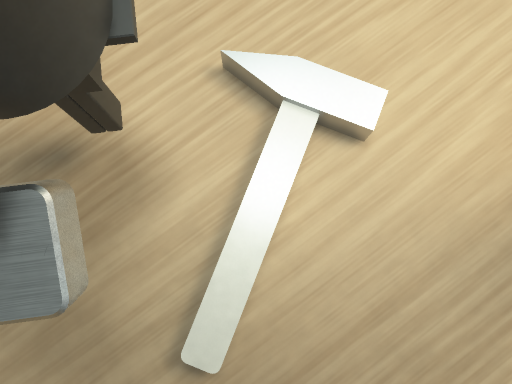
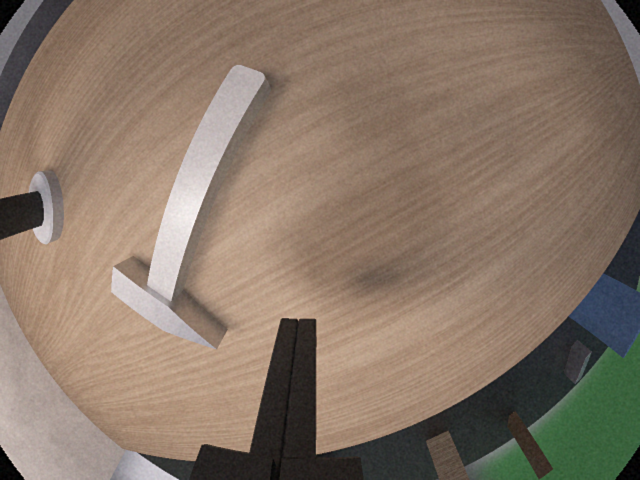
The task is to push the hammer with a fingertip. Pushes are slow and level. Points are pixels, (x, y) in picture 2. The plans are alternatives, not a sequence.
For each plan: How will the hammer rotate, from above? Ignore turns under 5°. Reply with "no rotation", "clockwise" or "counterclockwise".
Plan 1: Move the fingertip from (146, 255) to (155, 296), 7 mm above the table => counterclockwise
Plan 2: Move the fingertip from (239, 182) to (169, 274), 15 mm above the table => counterclockwise
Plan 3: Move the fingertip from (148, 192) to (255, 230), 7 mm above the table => clockwise
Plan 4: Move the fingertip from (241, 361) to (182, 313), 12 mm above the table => counterclockwise
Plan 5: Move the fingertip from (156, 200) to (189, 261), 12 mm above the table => clockwise
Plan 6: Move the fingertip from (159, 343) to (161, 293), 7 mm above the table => no rotation
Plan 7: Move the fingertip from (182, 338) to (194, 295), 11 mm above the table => counterclockwise
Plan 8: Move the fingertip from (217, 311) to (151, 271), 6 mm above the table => counterclockwise
